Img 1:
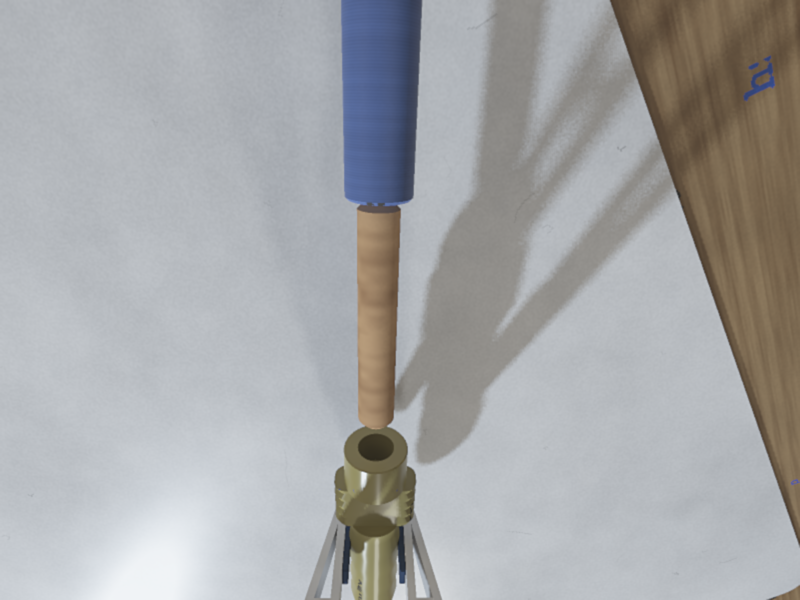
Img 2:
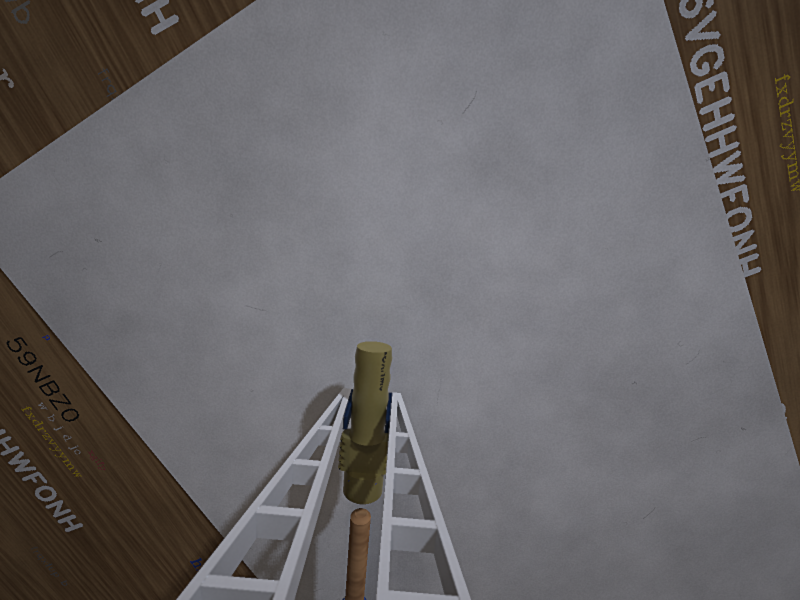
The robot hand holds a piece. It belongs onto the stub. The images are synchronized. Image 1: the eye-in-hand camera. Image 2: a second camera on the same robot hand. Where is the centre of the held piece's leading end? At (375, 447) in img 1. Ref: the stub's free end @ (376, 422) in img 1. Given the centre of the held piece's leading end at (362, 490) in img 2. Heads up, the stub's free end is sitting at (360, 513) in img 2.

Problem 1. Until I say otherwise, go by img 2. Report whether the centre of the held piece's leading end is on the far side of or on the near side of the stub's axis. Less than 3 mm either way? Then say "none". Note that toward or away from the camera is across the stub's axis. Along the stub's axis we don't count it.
none
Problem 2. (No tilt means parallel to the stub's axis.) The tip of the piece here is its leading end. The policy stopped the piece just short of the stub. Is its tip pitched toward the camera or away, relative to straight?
Its tip is pitched toward the camera.
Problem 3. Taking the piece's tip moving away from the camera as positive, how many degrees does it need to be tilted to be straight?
4°
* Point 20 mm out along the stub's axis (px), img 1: (375, 487)
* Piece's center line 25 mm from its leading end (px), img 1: (374, 515)
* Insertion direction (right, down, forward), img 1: [0.02, -0.92, -0.40]
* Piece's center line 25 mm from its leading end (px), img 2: (367, 432)
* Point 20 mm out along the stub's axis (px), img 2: (364, 470)
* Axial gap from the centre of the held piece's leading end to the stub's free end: 9.0 mm
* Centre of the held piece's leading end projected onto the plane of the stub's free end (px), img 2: (361, 508)
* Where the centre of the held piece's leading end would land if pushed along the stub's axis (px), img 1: (376, 416)
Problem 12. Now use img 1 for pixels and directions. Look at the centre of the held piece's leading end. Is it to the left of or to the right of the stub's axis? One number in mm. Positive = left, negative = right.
-0.1
